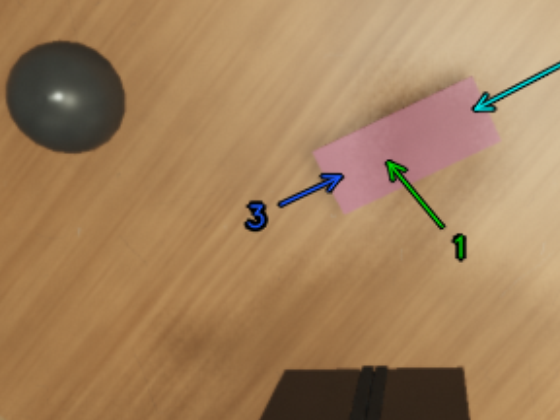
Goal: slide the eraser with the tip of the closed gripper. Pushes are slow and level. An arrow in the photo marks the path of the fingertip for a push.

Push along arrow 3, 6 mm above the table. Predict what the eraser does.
It slides along with almost no turn.

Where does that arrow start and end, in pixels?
From (280, 204) to (339, 176)
